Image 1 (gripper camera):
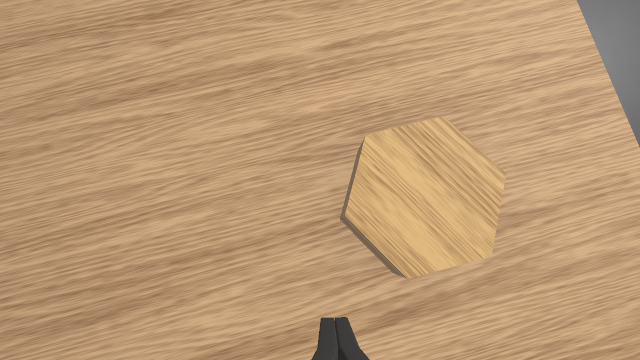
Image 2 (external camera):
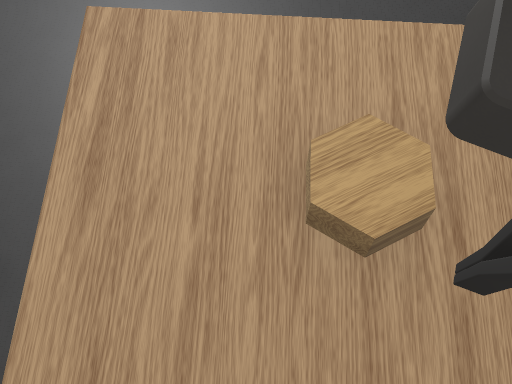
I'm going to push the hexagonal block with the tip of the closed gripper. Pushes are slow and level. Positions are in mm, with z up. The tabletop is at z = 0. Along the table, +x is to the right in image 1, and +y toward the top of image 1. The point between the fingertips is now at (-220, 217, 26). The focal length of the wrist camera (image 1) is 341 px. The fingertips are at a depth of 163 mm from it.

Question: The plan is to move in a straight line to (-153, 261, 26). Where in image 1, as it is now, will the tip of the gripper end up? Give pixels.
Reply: (465, 244)

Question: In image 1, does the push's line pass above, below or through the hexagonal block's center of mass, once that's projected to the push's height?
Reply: Below it

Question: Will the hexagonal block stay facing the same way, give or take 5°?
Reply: No
